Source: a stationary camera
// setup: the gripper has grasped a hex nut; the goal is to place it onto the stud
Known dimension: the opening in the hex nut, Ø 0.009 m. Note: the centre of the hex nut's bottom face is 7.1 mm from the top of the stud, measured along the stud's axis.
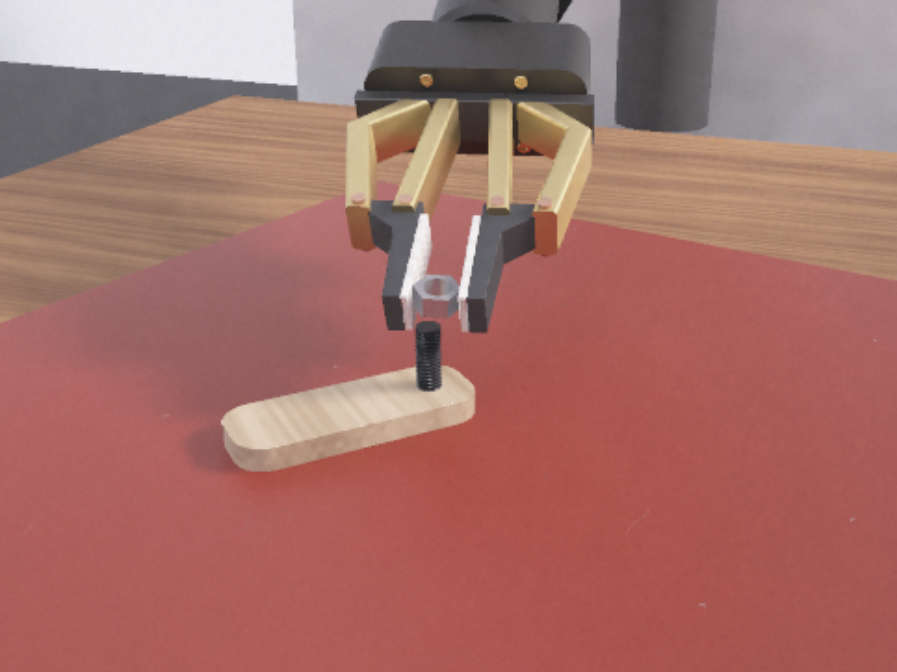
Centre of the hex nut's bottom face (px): (436, 306)
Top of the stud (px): (428, 325)
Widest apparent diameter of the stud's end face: 26 px
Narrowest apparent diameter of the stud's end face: 10 px
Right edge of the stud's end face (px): (440, 325)
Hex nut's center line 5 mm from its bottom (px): (437, 292)
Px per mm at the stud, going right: 3.3
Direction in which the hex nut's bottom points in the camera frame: [-0.09, 0.83, 0.56]
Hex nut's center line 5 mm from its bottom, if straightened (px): (436, 290)
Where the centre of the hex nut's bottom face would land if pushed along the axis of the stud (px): (437, 327)
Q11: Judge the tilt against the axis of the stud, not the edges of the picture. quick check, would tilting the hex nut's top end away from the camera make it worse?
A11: no
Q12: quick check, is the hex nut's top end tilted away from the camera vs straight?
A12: no
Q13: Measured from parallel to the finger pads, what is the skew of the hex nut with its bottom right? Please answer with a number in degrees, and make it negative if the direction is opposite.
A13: -6
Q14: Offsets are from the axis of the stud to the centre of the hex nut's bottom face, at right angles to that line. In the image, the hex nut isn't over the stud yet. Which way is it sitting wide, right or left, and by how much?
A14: Right, 3 mm
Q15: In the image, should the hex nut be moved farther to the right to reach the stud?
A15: No
